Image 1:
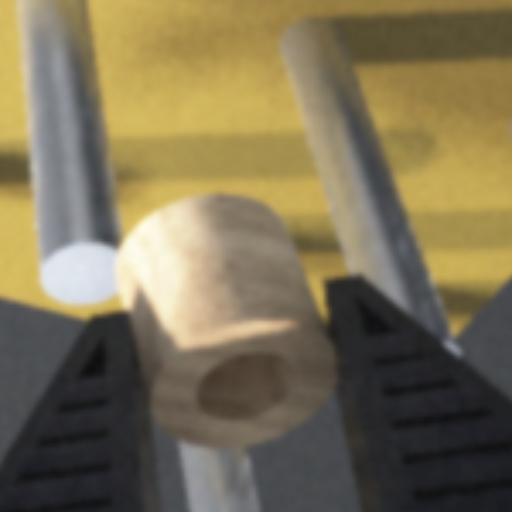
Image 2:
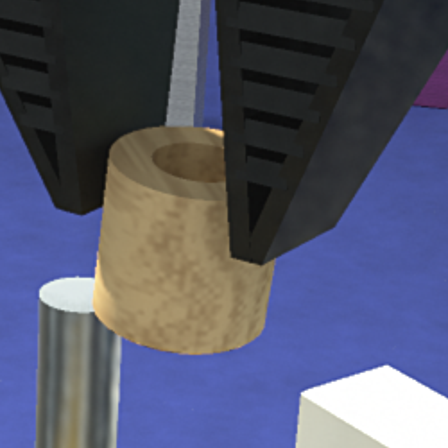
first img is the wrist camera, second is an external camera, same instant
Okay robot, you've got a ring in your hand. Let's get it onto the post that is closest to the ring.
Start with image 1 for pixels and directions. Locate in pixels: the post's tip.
x=85, y=274
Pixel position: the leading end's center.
x=202, y=257
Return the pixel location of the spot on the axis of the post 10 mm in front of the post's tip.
x=93, y=348
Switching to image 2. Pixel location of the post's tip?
x=81, y=294
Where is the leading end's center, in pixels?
x=178, y=312
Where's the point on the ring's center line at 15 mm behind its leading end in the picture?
x=196, y=182
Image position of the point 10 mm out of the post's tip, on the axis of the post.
x=84, y=208
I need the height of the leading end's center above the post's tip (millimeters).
1 mm
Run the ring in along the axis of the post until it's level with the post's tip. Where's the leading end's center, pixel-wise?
x=177, y=324
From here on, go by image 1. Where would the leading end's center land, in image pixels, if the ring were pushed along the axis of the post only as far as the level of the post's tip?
x=200, y=247
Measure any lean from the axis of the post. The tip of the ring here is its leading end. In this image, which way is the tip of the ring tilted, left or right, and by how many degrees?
Left, 5 degrees
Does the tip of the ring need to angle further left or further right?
Further right
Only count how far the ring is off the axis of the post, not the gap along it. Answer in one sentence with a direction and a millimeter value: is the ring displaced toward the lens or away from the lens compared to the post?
It is displaced 1 mm toward the lens.
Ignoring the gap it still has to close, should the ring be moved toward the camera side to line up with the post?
No
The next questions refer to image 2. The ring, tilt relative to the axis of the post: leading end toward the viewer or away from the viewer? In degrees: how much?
Away, 3 degrees
